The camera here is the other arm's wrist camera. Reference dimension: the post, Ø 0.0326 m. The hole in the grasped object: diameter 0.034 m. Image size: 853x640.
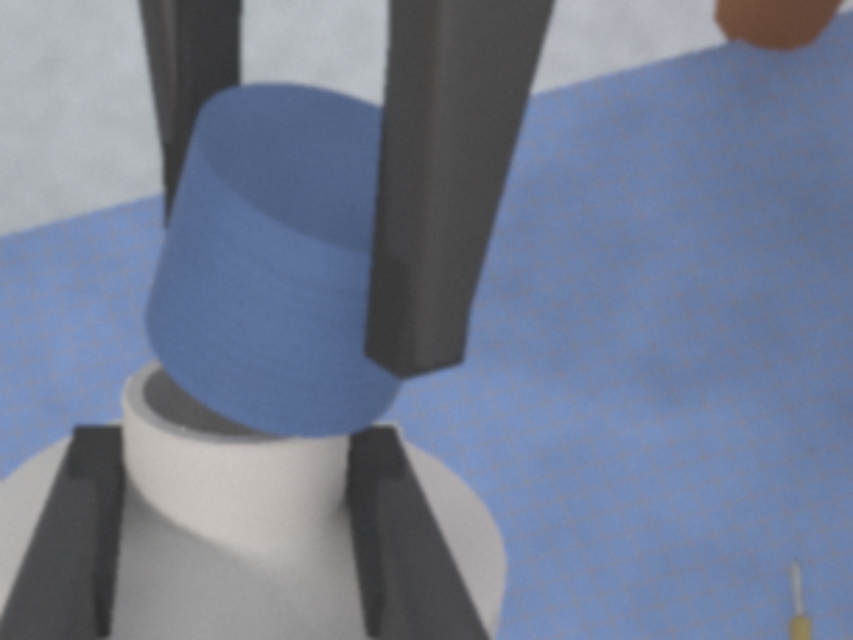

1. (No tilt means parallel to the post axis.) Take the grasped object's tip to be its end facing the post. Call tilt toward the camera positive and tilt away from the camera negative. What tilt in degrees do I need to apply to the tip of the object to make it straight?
+14°

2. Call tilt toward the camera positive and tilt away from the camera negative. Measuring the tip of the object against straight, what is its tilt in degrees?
-14°

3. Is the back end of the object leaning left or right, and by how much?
Right, 15°

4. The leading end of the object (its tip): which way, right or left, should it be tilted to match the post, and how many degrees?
Right, 15°

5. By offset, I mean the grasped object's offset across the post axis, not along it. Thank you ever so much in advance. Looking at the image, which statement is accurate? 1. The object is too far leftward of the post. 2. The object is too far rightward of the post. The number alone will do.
2

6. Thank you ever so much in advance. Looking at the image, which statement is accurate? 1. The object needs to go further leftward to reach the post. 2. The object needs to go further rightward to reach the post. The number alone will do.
1

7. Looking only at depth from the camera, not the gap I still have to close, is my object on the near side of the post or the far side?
It's on the far side.
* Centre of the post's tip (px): (236, 389)
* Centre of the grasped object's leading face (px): (273, 343)
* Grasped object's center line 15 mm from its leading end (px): (307, 257)
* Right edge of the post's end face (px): (346, 391)
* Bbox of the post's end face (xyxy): [126, 343, 346, 444]
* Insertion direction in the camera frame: [0.00, 0.86, 0.52]
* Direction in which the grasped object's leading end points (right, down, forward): [-0.26, 0.67, 0.69]
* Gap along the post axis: 7 mm
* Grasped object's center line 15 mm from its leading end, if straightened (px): (277, 240)
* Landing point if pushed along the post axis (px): (272, 385)
